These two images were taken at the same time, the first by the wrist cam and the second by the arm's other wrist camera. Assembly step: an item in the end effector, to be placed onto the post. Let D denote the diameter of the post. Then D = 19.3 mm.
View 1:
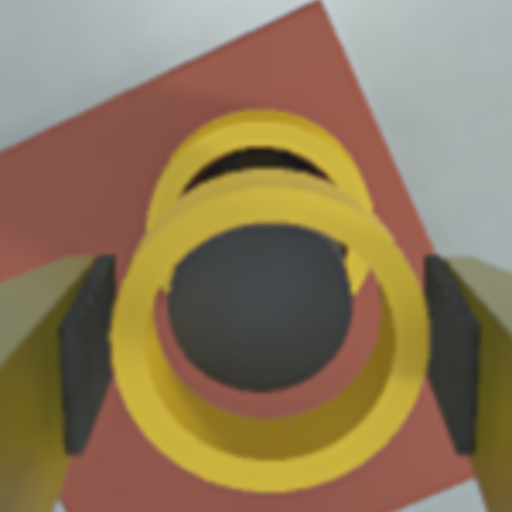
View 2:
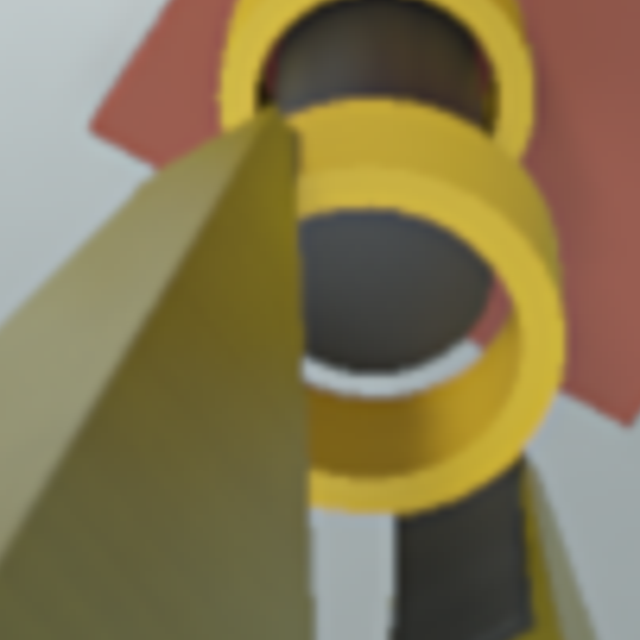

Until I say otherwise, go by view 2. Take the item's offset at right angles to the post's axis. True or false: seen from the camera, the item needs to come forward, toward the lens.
False
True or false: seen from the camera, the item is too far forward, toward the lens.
True
